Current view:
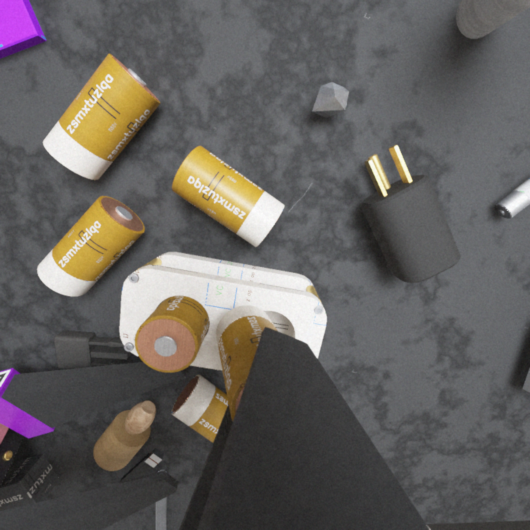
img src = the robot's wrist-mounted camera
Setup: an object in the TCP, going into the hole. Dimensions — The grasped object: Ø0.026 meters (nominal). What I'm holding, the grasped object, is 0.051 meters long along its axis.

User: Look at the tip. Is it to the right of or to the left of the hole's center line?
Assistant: left
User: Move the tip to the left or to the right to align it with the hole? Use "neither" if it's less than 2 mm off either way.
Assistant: right
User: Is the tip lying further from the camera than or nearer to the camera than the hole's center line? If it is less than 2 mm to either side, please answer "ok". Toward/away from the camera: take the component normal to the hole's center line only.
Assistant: nearer
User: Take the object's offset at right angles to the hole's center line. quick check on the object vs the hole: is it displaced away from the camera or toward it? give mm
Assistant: toward the camera, 4.4 mm
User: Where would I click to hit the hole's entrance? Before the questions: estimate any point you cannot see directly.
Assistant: [267, 336]
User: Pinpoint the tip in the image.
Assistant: [244, 331]
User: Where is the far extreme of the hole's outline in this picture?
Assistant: [265, 360]
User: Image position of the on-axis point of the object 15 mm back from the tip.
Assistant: [250, 347]
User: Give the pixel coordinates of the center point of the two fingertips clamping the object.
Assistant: [266, 373]
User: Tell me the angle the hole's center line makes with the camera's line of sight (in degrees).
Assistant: 28.7
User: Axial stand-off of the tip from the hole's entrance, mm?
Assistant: 5.6 mm
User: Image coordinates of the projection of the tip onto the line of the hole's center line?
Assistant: [267, 342]
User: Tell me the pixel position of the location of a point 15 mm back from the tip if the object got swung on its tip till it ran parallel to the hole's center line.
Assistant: [241, 349]
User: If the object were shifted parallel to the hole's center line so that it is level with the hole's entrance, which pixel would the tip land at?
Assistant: [245, 326]
